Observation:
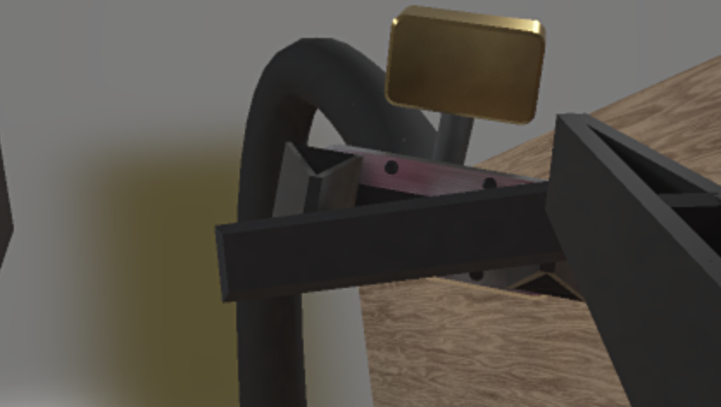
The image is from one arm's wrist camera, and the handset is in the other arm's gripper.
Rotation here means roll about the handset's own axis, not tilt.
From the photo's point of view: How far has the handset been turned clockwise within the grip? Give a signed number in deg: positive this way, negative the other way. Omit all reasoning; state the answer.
-18

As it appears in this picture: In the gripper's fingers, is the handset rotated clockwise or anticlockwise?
anticlockwise

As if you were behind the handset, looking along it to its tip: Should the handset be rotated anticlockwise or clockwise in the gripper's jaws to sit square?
anticlockwise

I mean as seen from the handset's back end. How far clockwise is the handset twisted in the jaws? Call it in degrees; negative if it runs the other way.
18
